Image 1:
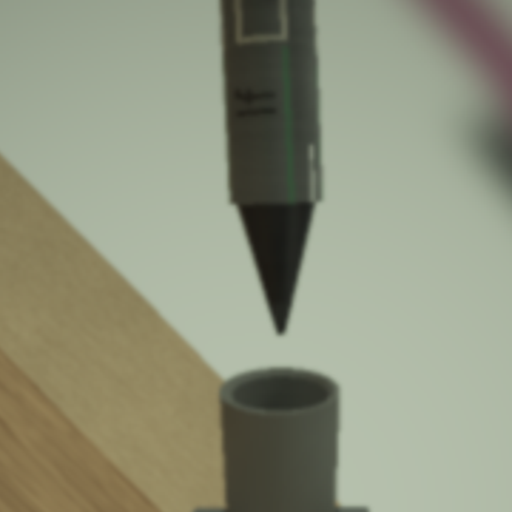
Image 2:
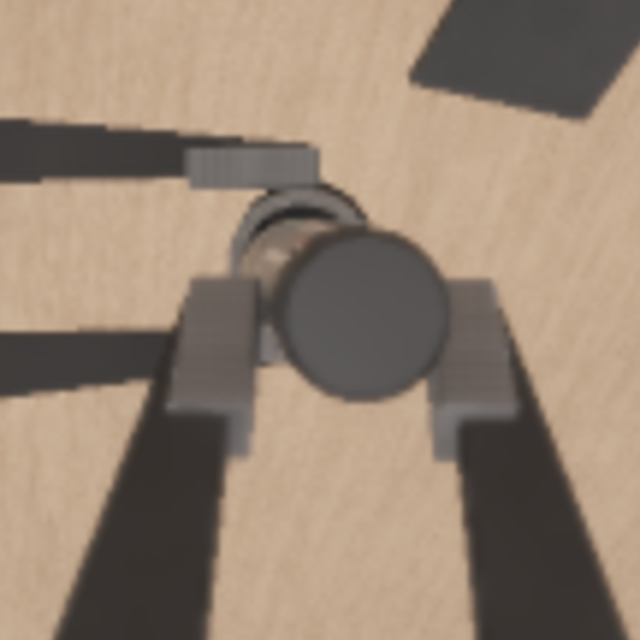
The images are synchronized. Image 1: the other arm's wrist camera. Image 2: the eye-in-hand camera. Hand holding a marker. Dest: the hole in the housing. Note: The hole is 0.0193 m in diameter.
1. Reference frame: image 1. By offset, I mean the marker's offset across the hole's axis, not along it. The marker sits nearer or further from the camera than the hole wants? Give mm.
Nearer, 2.4 mm.
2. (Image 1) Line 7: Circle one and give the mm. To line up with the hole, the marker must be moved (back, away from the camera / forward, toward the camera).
Back, away from the camera, 2.4 mm
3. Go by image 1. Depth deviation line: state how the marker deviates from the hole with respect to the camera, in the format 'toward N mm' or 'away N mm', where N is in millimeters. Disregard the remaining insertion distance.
toward 2.4 mm
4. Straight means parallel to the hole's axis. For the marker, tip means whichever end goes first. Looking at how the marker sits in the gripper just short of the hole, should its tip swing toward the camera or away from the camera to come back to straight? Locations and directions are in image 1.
Its tip should swing 7° away from the camera.
